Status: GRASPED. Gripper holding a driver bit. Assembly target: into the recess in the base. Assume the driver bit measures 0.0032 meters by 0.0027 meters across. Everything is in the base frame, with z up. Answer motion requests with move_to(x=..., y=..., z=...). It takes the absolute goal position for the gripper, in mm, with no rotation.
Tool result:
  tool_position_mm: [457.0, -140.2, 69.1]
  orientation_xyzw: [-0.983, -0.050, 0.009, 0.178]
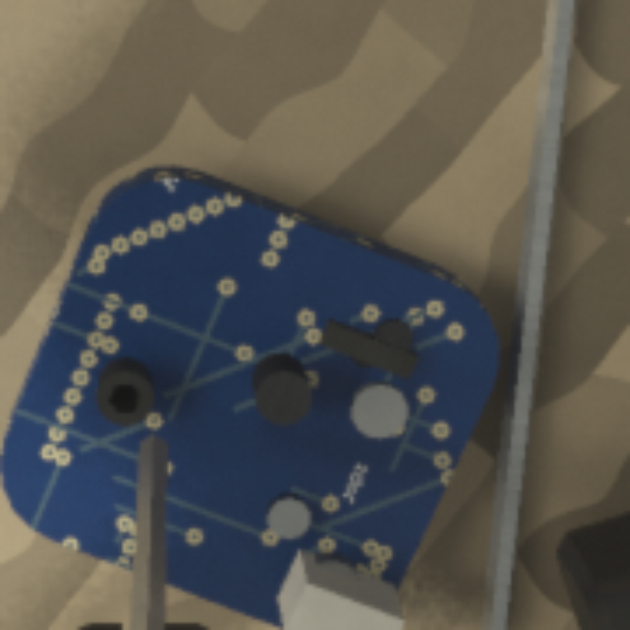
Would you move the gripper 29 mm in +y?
move_to(x=457.0, y=-111.2, z=69.1)
